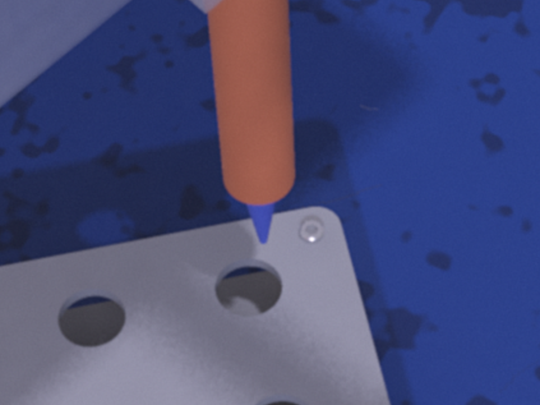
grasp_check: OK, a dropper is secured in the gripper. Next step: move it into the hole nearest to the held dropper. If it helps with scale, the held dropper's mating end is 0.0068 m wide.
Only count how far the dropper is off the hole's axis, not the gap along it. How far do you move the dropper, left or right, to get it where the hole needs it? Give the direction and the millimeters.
3 mm left
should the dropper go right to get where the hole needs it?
no
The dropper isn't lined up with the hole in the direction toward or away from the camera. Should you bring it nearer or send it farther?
Nearer
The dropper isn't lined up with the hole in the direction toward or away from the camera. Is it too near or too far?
Too far
